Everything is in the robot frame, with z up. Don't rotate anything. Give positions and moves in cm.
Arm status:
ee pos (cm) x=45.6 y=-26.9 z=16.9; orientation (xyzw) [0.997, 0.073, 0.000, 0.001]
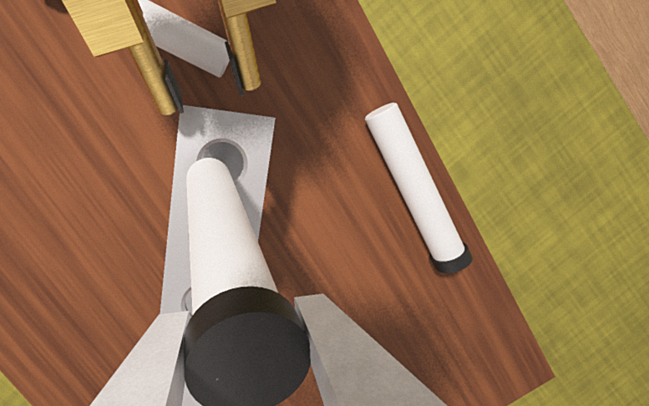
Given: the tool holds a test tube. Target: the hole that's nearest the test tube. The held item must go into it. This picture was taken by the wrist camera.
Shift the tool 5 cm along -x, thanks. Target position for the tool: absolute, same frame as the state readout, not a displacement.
x=40.6 y=-26.9 z=16.9
